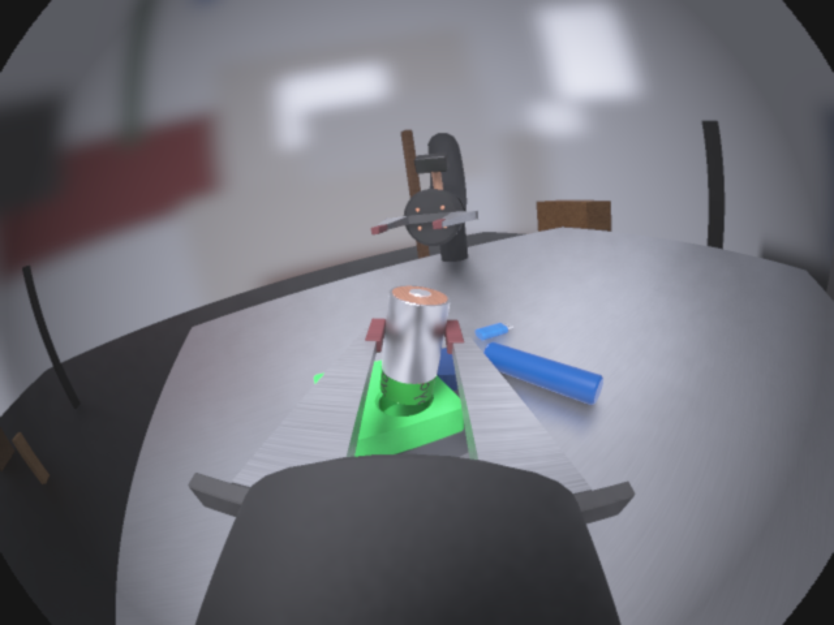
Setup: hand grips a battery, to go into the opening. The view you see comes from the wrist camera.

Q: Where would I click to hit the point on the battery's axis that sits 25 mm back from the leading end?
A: [411, 353]

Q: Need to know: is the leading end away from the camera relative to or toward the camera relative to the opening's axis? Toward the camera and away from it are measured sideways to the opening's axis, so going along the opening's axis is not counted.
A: Toward

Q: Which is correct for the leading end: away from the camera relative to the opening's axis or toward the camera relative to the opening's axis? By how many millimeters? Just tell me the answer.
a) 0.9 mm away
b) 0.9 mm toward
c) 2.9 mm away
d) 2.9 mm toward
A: d

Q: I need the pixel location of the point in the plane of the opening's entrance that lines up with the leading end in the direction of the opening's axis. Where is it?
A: [407, 400]

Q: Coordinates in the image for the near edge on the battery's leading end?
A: [407, 405]

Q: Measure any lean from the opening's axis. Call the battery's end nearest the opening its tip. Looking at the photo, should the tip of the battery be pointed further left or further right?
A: It should be pointed further right.

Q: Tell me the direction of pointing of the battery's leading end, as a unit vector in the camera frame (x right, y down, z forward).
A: [-0.13, 0.93, 0.35]

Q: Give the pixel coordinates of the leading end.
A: [406, 388]

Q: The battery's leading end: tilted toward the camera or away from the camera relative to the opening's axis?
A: Away

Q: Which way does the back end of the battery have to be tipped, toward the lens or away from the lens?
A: Away from the lens

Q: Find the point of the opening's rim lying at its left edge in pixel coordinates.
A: [378, 400]

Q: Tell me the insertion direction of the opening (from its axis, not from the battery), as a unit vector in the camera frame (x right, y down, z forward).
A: [0.06, 0.94, 0.33]

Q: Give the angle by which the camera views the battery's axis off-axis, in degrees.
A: 55 degrees

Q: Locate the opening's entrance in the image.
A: [404, 398]

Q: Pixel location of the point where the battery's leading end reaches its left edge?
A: [379, 386]

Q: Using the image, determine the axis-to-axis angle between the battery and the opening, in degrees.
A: 11 degrees
